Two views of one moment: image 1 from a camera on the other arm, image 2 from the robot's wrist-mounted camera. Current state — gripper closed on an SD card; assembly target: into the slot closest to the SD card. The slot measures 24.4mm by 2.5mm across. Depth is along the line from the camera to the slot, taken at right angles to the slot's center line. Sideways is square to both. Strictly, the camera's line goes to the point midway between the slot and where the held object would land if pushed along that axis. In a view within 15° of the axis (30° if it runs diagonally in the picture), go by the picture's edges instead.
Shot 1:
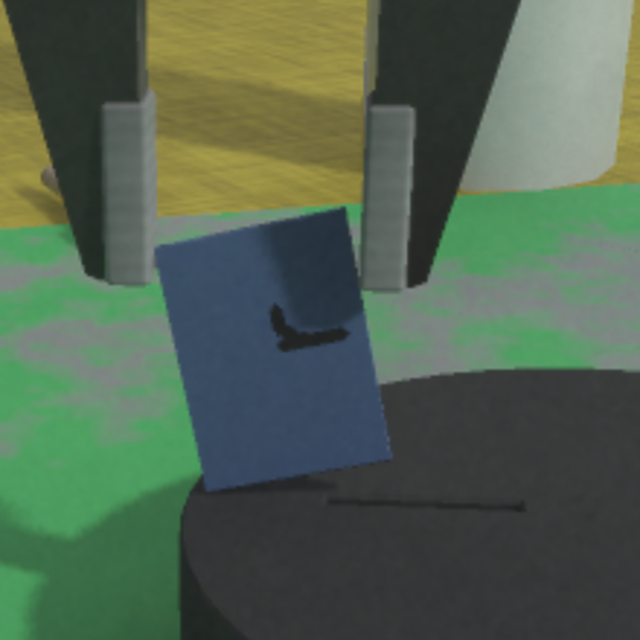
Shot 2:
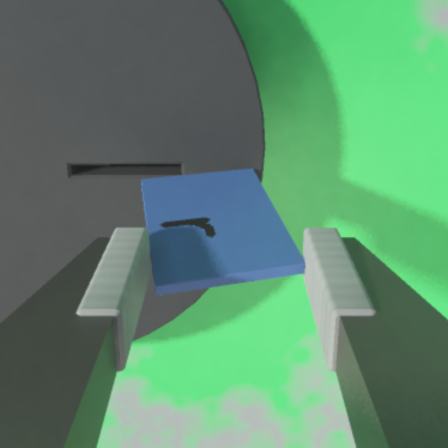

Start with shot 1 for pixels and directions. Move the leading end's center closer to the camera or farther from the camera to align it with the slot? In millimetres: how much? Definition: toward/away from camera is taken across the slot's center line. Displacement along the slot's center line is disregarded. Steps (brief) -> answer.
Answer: Shot 1: leading end at [298, 474], slot at [422, 501]
Shot 2: leading end at [198, 177], slot at [125, 170]
Let g be the gap along the axis, d the offset away from shot 1's camera, and s the offset to the right in shot 1
s ≈ -16.0 mm
In shot 1 it looks 2.5 mm out along the axis: 0.91 g + 0.42 d + 0.02 s = 2.5
In shot 2 it looks -5.8 mm out along the axis: 0.41 g + 0.79 d + 0.46 s = -5.8
Solving: g = 2.9 mm, d = 0.5 mm
Final answer: Closer, 0.5 mm
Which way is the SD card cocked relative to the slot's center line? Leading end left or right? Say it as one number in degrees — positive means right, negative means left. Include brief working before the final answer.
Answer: Leading end at [298, 474]
30 mm back along its center line: [252, 243]
If it were straight, that would be at [304, 246]
The difference has a component of 54.9 px left
At about 8.23 px/mm, that's 54.9 / 8.23 = 6.7 mm
Its back end leans asin(6.7 / 30) = 13° that way, so its leading end points right
Final answer: +13
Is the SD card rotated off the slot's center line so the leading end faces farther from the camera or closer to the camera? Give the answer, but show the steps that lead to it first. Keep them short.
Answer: If it were straight, the SD card would be seen about 66° from end-on
It's seen about 75° from end-on
Its back end leans 75 - 66 = 9° farther from the camera, so its leading end points closer to the camera
Final answer: Closer
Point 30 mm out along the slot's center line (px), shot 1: [438, 274]
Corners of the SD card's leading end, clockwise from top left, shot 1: [208, 488], [391, 456], [390, 460], [206, 493]
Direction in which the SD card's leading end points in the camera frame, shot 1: [0.22, 0.92, 0.31]
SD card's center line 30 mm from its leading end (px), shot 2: [230, 271]
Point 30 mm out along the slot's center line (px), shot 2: [88, 238]
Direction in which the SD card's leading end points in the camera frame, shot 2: [-0.22, -0.40, 0.89]
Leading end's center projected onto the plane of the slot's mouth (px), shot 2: [198, 172]
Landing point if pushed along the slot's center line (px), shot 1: [297, 495]
